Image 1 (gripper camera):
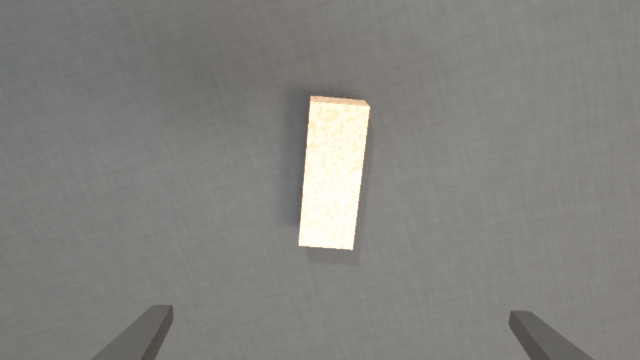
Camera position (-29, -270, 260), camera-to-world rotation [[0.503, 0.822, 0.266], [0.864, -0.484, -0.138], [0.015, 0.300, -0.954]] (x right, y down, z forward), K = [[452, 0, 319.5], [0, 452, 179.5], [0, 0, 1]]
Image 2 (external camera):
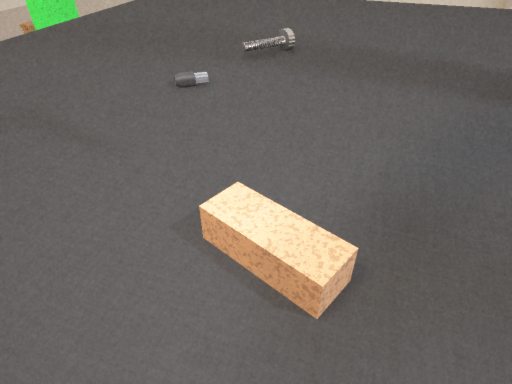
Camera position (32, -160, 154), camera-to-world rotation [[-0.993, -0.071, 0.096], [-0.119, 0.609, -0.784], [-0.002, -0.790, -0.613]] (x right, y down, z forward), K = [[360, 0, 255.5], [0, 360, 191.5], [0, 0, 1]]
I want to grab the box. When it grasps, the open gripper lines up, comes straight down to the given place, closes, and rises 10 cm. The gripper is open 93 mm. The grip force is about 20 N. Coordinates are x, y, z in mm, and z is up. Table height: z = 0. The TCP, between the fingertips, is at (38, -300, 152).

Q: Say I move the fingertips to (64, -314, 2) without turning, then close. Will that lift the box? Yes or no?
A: Yes
